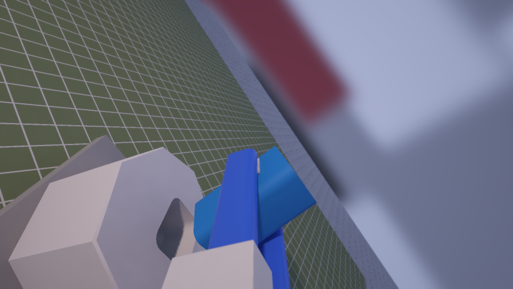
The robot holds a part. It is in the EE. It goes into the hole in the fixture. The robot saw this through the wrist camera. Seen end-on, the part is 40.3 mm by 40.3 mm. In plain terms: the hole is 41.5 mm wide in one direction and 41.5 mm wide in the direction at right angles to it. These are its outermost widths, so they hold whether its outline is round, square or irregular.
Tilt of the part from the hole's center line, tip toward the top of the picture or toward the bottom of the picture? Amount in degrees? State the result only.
21° down
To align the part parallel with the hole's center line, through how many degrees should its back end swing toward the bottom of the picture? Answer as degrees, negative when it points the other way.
21
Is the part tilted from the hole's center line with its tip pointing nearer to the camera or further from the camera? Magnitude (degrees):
0°
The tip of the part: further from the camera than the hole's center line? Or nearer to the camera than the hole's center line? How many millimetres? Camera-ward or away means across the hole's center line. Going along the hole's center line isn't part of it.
5 mm further
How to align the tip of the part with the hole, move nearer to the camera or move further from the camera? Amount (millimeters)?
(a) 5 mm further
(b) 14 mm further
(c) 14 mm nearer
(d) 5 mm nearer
d
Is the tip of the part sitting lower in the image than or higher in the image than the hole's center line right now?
Lower
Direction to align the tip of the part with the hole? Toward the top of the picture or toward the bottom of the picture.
Up
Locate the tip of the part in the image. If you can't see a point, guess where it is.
(212, 231)
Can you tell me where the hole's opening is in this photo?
(180, 232)
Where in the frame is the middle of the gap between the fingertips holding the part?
(256, 185)
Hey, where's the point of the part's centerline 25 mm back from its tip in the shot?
(238, 212)
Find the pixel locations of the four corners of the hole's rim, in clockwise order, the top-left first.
(175, 193), (199, 225), (185, 274), (152, 242)
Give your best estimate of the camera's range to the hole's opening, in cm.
17.9 cm
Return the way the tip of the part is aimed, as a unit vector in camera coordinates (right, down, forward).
[-0.81, 0.59, 0.06]
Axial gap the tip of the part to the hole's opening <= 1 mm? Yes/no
No
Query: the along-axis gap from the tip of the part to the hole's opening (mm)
24
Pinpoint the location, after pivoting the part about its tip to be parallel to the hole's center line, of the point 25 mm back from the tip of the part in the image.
(243, 225)
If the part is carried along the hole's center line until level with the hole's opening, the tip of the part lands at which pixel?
(184, 237)
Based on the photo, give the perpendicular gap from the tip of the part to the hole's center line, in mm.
7
